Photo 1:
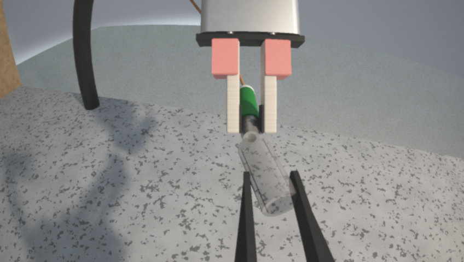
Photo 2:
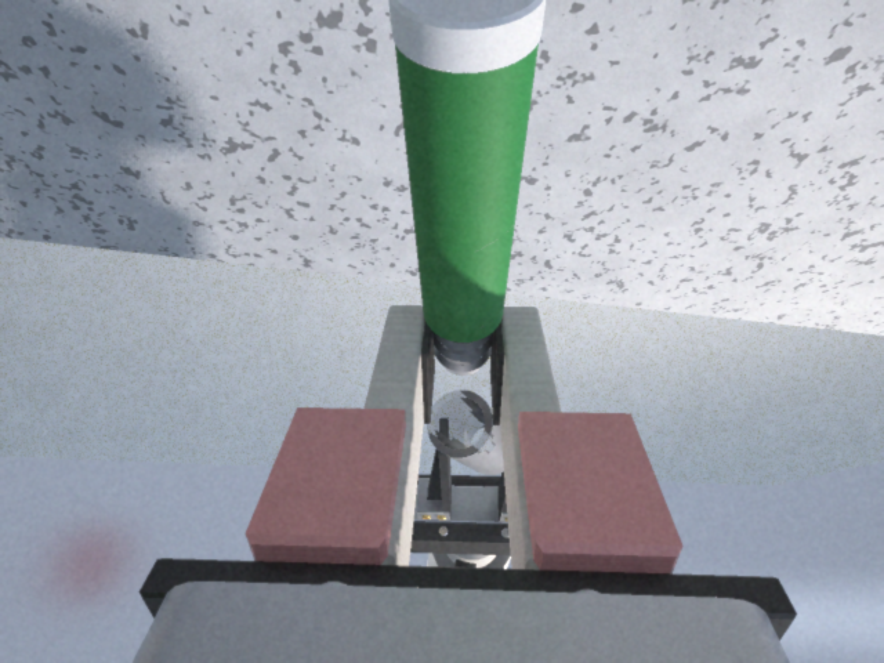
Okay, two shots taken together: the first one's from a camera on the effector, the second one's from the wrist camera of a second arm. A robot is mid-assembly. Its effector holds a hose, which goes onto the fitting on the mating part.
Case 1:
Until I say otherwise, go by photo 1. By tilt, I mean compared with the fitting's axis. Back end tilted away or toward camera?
away
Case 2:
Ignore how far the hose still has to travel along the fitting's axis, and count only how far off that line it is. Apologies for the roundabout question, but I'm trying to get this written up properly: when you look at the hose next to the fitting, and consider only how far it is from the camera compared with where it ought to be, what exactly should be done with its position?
Move it farther from the camera
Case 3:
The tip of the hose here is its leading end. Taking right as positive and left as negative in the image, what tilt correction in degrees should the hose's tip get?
13.3°
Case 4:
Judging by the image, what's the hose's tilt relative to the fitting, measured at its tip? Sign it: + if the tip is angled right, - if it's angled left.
-13.3°
